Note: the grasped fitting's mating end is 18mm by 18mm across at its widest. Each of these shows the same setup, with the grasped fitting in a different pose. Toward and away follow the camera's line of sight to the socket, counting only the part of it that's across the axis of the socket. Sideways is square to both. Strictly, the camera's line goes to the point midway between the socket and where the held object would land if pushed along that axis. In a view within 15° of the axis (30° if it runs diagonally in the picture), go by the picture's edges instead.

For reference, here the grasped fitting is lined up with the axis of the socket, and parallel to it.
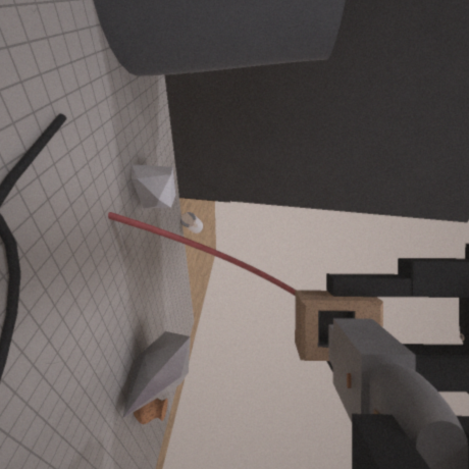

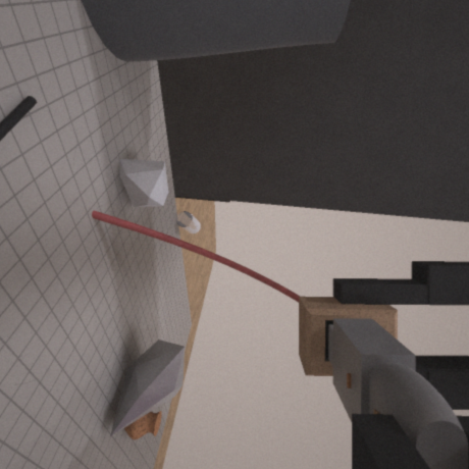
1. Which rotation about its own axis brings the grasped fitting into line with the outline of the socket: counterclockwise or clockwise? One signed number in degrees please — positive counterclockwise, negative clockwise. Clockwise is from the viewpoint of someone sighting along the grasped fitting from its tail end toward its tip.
0.0
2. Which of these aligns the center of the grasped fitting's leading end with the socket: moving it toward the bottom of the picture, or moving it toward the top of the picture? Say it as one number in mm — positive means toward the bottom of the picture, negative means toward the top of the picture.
-0.2
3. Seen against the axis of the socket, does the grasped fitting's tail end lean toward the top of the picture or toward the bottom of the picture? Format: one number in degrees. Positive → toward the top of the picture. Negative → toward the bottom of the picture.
0.0
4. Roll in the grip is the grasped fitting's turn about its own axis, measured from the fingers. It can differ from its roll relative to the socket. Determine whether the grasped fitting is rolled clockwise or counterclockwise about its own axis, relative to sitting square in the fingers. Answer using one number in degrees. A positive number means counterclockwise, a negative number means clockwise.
0.0
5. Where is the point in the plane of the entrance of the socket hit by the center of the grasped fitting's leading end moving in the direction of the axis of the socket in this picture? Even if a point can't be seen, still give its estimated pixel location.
[345, 341]
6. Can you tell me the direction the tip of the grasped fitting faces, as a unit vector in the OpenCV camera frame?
[0.02, 0.00, 1.00]
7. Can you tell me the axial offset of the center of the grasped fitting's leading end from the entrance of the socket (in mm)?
0.2

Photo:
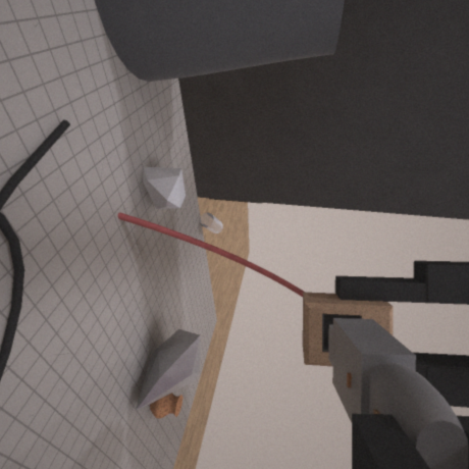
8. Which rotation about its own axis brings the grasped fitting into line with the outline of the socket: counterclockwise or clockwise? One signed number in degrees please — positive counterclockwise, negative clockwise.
0.5
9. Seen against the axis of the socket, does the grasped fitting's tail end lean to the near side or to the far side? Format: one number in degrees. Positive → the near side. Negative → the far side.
-2.9
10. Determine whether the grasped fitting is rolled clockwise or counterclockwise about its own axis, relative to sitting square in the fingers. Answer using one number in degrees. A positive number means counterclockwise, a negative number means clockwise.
-0.5
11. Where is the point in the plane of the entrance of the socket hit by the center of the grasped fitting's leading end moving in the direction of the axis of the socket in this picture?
[342, 333]
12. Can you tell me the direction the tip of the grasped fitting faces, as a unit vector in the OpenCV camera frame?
[0.02, 0.00, 1.00]
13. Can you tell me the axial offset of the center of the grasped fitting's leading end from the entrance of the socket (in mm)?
10.9

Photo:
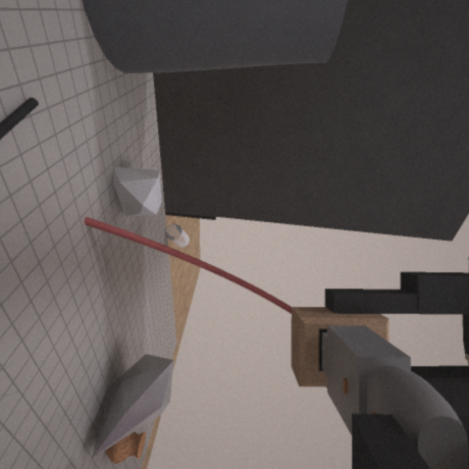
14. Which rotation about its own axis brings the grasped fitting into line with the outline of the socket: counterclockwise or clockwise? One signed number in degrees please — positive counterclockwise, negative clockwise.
0.0
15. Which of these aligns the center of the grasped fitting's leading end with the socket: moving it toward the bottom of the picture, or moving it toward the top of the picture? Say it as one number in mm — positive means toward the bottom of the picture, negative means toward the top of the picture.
0.2
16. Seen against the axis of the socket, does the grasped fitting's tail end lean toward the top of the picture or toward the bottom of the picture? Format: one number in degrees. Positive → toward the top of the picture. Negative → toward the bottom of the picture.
0.0
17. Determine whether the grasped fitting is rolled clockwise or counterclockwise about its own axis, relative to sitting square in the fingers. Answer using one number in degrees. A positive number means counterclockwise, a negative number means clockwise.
-0.5
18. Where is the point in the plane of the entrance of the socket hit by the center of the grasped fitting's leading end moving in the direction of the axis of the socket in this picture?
[338, 349]
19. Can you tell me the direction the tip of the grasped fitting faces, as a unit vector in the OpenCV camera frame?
[-0.03, 0.07, 1.00]
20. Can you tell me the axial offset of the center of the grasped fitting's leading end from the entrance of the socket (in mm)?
0.5

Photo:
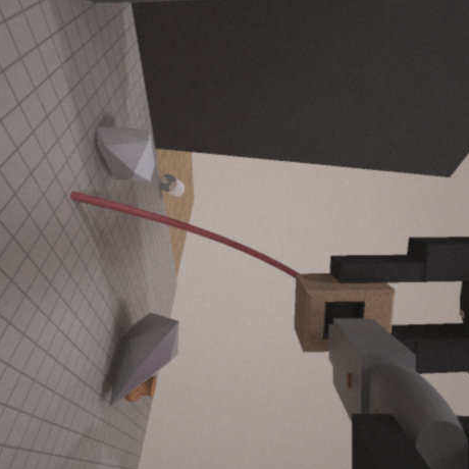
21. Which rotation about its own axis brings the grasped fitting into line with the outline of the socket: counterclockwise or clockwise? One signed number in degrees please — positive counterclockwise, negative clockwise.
0.0
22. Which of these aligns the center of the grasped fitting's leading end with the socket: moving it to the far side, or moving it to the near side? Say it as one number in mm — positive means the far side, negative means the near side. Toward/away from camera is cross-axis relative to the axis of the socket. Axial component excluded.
-7.9
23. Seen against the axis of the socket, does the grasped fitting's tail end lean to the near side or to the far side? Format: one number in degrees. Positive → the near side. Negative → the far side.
10.6
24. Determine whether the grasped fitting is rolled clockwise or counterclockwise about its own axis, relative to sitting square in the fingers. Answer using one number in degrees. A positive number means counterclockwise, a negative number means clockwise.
0.0
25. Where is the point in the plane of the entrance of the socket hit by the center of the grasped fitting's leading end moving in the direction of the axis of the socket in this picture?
[342, 337]
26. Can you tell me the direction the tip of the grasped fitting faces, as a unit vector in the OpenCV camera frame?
[0.02, 0.00, 1.00]
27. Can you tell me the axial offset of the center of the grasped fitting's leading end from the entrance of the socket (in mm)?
4.2
